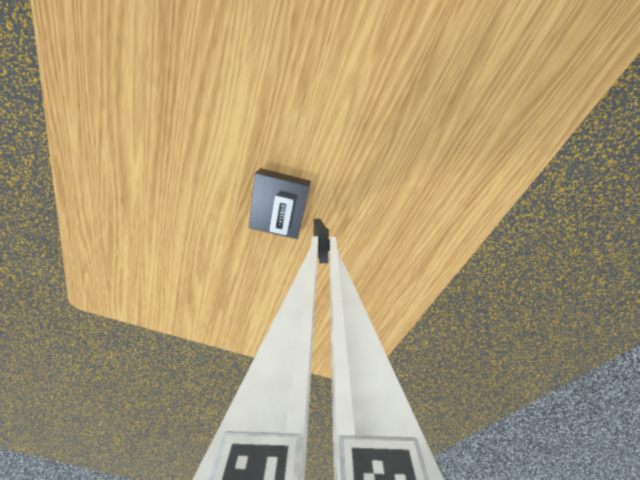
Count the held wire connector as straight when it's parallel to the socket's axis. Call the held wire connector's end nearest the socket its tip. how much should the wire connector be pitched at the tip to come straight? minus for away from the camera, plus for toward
+10°

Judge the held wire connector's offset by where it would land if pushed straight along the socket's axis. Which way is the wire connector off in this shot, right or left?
It's off to the right.

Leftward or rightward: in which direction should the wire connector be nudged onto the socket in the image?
Leftward

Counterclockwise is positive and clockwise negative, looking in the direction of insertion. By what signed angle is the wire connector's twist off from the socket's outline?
+13°

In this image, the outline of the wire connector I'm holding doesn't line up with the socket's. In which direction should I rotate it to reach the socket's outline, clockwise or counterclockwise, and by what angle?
Clockwise, 13°.

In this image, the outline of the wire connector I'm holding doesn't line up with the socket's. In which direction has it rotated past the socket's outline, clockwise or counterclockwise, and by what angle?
Counterclockwise, 13°.

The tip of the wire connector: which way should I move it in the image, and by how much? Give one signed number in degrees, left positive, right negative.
-9°
